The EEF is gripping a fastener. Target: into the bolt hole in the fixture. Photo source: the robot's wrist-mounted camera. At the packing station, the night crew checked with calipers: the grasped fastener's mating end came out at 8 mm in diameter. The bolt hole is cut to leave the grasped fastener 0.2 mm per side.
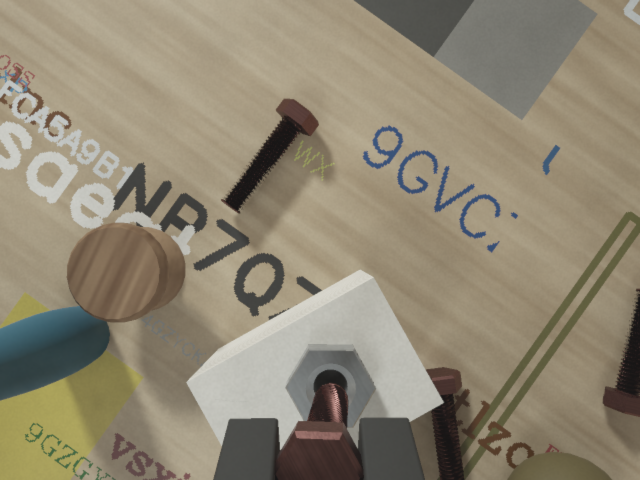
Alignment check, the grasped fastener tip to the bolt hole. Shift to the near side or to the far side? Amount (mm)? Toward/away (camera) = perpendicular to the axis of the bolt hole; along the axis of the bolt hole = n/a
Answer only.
0.1 mm to the near side
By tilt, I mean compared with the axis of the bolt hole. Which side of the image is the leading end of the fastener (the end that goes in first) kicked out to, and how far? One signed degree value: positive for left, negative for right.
-4°
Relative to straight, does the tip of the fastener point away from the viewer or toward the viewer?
away
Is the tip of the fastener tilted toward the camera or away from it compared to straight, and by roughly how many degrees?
Away from the camera, 2°
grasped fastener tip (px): [331, 400]
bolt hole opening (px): [330, 388]
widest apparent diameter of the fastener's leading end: 34 px
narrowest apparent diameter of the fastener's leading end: 33 px
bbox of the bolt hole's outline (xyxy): [313, 371, 348, 406]
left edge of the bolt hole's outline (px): [313, 390]
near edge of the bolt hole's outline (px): [329, 371]
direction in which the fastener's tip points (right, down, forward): [0.07, 0.03, 1.00]
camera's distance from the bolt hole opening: 12.9 cm
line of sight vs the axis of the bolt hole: 16°
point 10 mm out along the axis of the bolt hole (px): [331, 401]
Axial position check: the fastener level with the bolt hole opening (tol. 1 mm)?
no
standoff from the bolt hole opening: 9.0 mm
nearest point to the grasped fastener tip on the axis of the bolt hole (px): [331, 399]
